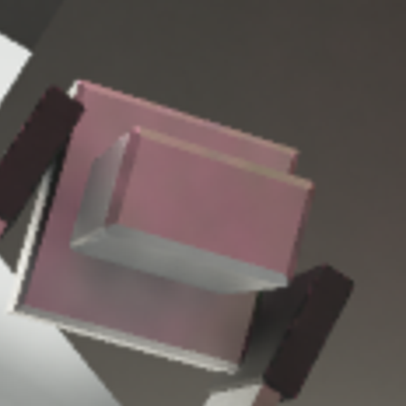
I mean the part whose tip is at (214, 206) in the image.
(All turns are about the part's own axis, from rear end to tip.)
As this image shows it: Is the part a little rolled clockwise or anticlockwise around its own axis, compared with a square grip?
anticlockwise
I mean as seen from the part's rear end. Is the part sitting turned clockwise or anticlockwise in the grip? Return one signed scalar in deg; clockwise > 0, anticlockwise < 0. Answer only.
16
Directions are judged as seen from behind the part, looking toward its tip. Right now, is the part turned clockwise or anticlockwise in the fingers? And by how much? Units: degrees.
16° clockwise
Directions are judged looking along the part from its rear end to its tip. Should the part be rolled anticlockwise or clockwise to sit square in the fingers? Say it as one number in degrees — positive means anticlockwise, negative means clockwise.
16
